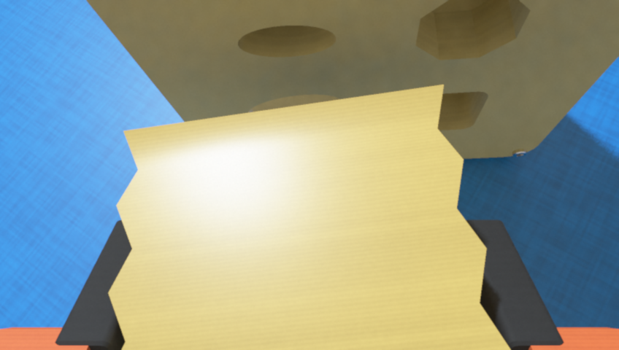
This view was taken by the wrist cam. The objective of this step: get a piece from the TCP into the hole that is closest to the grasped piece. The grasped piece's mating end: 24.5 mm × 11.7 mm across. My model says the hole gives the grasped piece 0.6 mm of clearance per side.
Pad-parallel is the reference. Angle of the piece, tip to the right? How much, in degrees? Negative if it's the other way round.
-5
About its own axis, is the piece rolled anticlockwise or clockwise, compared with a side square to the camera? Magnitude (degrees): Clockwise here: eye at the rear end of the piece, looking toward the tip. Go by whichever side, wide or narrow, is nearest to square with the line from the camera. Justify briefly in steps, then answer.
Across its tip, its midline runs from (248, 115) to (340, 102)
Square to the camera, that would run from (247, 112) to (340, 104)
So it's rolled about 6° anticlockwise
Final answer: anticlockwise, 6°
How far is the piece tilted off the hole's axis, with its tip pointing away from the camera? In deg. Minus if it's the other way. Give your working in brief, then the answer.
If it were straight, the piece would be seen about 61° from end-on
It's seen about 57° from end-on
Its rear end leans 61 - 57 = 4° nearer to the camera, so its tip points further from the camera
Final answer: 4
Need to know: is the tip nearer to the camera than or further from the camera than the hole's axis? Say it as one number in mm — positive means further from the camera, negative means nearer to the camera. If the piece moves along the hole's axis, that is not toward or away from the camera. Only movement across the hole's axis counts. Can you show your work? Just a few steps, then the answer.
Tip at (294, 108), hole at (286, 42)
Gap along the axis ≈ 19.5 mm
Pushed straight in, it lands at (294, 42)
Its miss has a component of 0.2 px further from the camera
Scale that way ≈ 2.4 px/mm
Offset = 0.2 / 2.4 = 0.1 mm
Final answer: 0.1
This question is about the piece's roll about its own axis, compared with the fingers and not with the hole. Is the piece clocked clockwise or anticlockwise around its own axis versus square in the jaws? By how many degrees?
anticlockwise, 7°
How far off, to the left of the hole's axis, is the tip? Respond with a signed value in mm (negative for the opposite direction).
-2.1
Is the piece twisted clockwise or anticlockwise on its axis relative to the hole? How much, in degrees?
anticlockwise, 1°
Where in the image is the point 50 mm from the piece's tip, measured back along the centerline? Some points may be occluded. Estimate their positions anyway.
(313, 321)
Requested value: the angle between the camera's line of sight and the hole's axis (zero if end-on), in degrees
53°
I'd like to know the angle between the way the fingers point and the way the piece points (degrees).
30°
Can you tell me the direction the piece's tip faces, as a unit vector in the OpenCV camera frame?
[-0.09, -0.91, 0.41]
